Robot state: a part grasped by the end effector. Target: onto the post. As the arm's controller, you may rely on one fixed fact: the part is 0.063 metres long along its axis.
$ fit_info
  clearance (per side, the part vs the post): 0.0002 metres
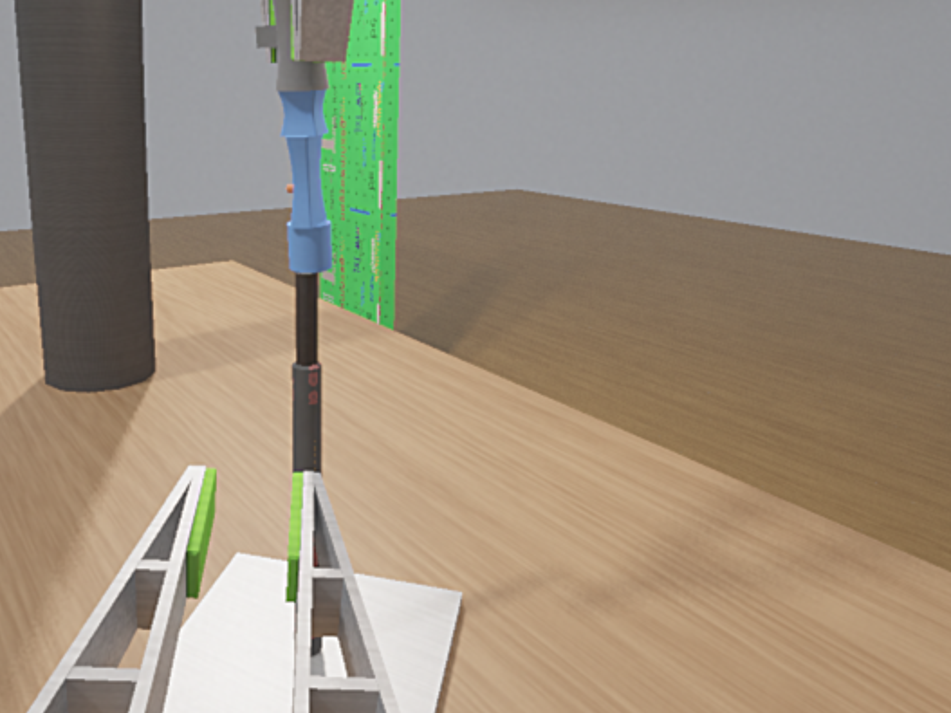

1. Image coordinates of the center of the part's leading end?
(311, 268)
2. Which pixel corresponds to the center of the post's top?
(306, 271)
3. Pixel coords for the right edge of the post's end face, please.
(318, 271)
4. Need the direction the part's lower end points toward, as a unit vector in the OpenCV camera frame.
[0.03, 0.96, 0.28]
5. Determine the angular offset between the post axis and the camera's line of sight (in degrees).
77°
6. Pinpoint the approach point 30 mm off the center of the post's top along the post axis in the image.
(305, 153)
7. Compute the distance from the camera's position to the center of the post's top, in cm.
20.5 cm
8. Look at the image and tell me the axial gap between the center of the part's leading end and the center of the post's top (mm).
4.4 mm
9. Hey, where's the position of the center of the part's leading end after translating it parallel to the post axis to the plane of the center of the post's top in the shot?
(311, 286)
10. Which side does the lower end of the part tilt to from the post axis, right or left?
Right
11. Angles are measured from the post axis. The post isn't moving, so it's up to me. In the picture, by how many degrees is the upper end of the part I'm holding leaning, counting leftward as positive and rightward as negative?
2°
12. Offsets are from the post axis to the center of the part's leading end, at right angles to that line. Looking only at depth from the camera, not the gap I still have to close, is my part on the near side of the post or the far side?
It's on the near side.
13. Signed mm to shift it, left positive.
1.2 mm
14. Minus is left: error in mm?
1.2 mm
